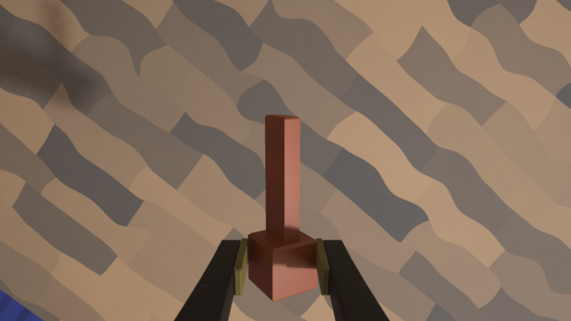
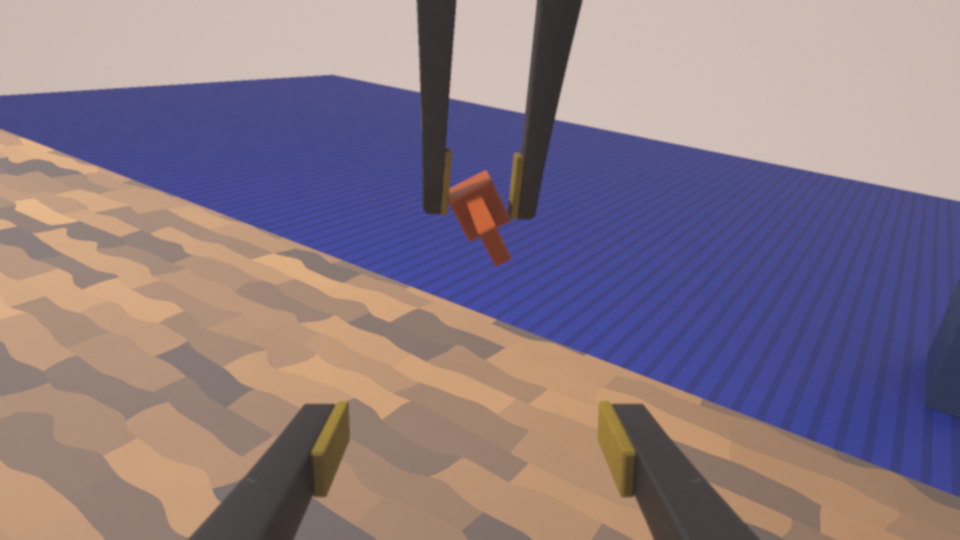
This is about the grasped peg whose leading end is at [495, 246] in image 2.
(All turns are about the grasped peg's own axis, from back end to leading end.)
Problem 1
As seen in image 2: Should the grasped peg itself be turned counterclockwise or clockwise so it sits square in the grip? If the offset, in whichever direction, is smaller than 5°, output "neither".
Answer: clockwise
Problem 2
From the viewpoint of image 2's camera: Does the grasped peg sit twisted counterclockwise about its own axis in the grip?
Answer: yes
